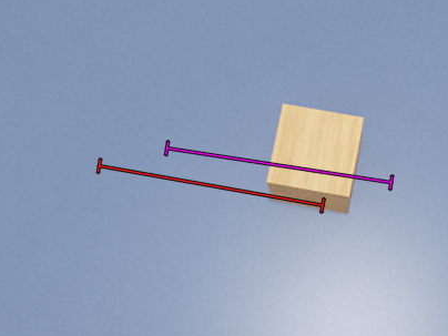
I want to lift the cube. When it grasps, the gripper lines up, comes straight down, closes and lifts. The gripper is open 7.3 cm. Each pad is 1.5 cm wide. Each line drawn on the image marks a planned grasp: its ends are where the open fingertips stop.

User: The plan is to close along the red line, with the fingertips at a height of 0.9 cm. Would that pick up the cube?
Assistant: No.
